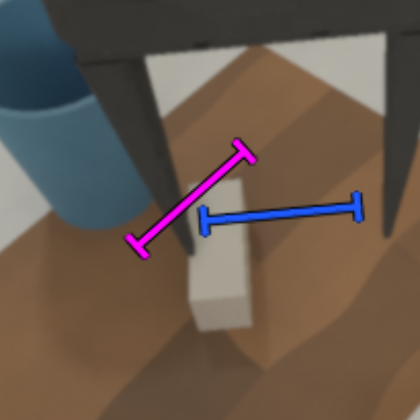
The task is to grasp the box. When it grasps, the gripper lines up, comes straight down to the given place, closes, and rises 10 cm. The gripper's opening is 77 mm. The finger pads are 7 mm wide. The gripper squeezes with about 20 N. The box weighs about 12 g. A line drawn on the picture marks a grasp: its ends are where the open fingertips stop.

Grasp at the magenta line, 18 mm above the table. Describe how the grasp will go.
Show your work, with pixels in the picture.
Open fingertips: [137, 246] and [244, 151]
Way in: clear.
The fingers overlap it by 10 mm from their tips.
They only catch its edge, so the first finger pushes it aside.
Answer: A finger catches its edge, and pushes it aside.
